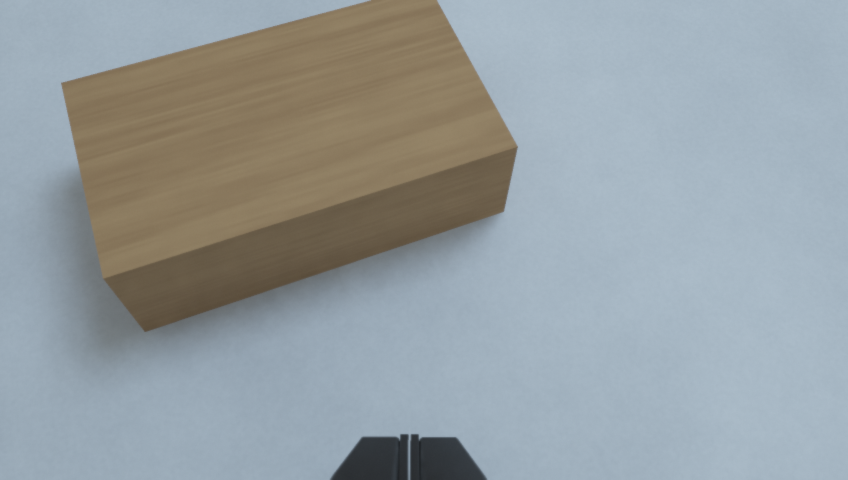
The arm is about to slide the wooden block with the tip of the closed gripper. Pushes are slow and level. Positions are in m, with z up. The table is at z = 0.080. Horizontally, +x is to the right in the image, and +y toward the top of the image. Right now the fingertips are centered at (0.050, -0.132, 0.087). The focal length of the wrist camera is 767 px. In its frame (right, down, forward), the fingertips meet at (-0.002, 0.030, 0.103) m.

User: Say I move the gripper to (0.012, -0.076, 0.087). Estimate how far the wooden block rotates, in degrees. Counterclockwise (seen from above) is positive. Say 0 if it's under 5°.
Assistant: -49
